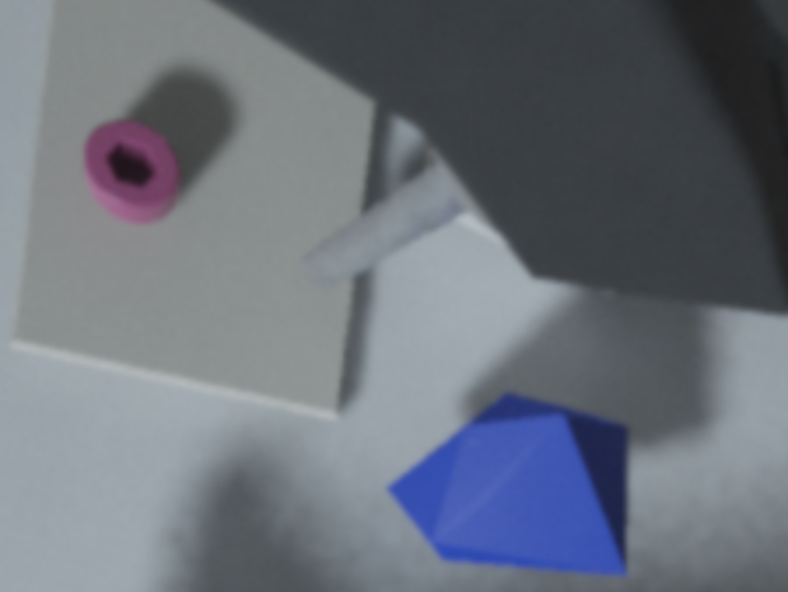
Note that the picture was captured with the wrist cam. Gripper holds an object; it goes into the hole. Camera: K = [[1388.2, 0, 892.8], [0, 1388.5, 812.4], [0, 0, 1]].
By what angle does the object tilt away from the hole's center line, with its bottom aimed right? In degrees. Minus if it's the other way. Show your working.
Bottom at [318, 270]
50 mm back along its center line: [417, 209]
If it were straight, that would be at [359, 160]
The difference has a component of 65.8 px right
At about 9.1 px/mm, that's 65.8 / 9.1 = 7.2 mm
Its rear end leans asin(7.2 / 50) = 8° that way, so its bottom points left
=> -8
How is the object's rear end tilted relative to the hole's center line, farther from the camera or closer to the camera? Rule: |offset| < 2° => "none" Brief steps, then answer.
Bottom at [318, 270]
50 mm back along its center line: [417, 209]
If it were straight, that would be at [359, 160]
The difference has a component of 27.6 px closer to the camera
At about 8.37 px/mm, that's 27.6 / 8.37 = 3.3 mm
Its rear end leans asin(3.3 / 50) = 4° that way, so its bottom points farther from the camera
=> closer
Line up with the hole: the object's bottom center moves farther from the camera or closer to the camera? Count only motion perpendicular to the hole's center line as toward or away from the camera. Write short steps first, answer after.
Bottom at [318, 270], hole at [132, 163]
Gap along the axis ≈ 0.5 mm
Pushed straight in, it lands at [318, 271]
Its miss has a component of 53.2 px closer to the camera
Scale that way ≈ 6.86 px/mm
Offset = 53.2 / 6.86 = 7.8 mm
=> farther
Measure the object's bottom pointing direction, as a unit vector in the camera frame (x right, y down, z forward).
[-0.57, -0.16, 0.80]
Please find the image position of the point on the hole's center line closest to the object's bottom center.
[132, 162]
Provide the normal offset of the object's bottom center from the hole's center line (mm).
26.9 mm
